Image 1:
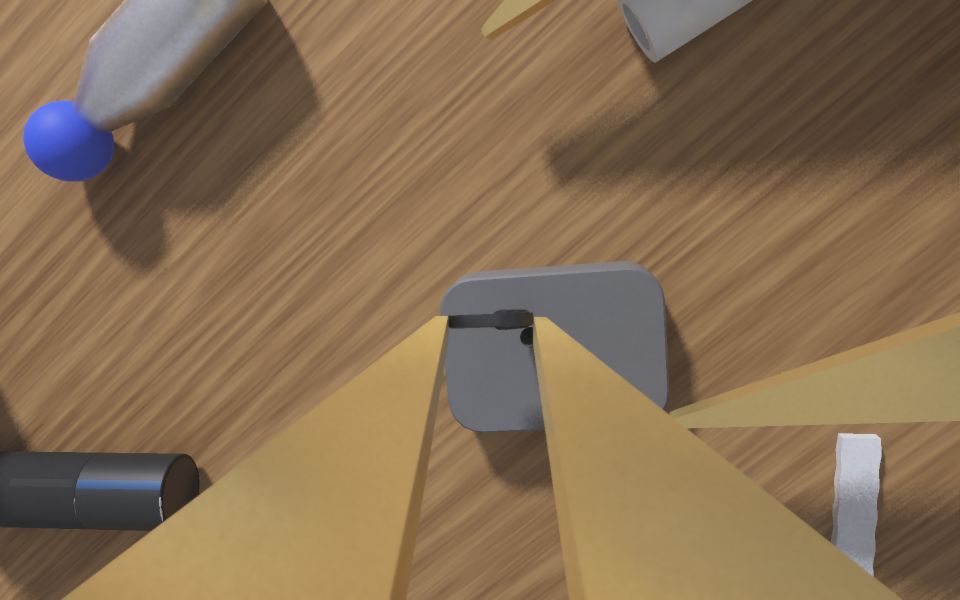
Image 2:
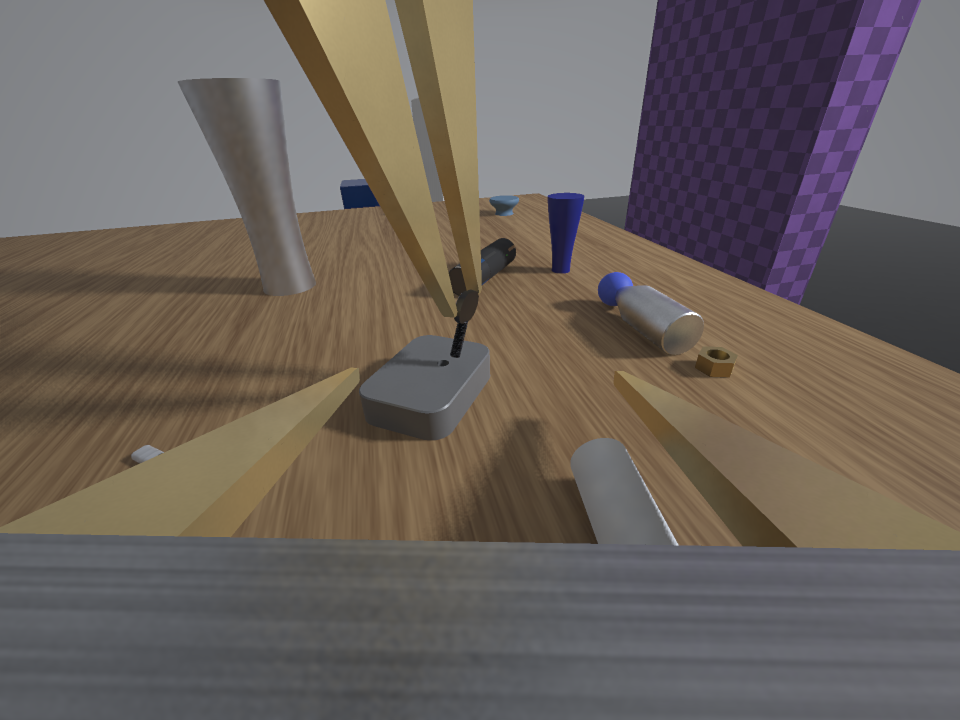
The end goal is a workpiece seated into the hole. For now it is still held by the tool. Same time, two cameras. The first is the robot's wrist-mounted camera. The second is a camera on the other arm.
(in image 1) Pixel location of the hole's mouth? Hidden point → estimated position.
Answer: [530, 337]

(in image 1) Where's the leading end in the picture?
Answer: [523, 318]

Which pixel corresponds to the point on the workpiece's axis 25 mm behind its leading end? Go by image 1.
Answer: [479, 321]

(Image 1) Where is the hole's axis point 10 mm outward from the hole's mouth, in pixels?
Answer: [528, 347]

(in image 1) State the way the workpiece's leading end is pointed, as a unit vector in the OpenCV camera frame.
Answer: [0.38, 0.01, 0.93]

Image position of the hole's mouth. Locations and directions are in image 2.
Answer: [442, 363]

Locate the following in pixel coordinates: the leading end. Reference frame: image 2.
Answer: [454, 356]

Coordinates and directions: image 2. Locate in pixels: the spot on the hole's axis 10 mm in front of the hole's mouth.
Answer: [440, 339]

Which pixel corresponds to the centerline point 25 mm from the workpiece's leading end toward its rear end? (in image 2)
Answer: [469, 291]

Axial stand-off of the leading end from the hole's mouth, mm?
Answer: 4 mm

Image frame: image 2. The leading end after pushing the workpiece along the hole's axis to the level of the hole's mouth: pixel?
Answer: [455, 364]

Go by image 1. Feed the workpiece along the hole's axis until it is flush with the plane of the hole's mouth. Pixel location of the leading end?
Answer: [524, 315]

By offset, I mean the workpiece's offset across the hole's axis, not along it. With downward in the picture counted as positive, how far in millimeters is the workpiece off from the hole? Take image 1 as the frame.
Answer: -5 mm

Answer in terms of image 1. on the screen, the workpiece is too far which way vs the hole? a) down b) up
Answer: b

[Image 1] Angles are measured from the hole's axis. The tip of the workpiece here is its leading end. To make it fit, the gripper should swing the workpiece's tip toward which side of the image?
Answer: Left

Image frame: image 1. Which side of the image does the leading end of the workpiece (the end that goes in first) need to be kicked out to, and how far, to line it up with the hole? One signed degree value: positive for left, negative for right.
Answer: 16°

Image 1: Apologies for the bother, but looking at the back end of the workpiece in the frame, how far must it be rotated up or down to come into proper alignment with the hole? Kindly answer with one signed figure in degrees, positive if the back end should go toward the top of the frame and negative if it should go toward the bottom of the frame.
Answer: -9°

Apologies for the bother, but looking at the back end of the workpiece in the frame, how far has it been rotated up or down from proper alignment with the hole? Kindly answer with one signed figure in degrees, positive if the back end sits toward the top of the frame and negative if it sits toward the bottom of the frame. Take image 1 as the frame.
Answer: +9°

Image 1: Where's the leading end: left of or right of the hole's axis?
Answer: Left

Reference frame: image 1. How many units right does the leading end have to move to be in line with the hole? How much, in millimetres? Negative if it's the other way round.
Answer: +1
